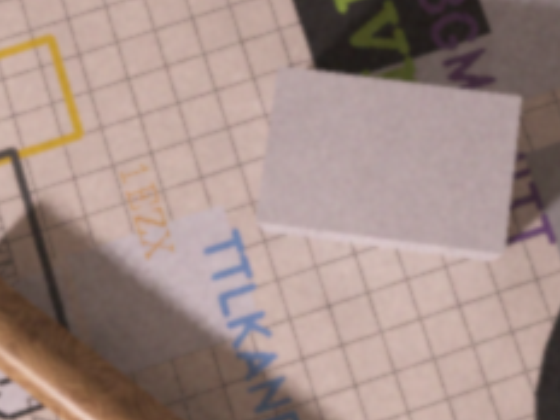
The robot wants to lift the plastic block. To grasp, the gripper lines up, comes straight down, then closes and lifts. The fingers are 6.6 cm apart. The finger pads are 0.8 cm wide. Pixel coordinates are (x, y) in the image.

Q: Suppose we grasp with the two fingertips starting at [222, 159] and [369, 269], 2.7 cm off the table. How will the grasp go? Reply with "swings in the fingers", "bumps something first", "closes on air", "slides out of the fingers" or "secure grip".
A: slides out of the fingers
